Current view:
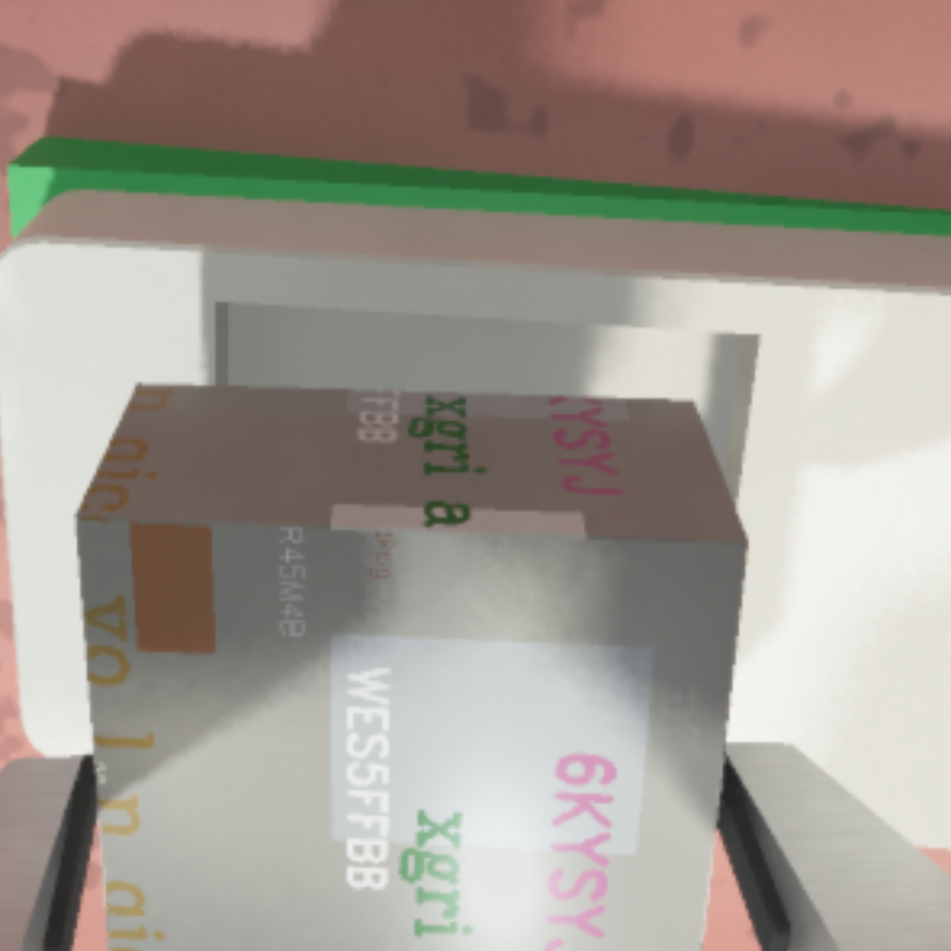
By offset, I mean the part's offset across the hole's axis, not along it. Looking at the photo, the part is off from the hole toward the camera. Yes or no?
No
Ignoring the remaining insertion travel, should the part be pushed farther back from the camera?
No.
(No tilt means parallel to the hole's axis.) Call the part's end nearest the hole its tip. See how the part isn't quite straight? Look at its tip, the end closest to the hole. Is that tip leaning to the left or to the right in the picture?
Left
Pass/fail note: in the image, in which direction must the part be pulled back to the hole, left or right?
Right
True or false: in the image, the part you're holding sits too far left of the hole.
True
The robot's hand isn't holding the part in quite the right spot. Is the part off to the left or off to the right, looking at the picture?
It's off to the left.
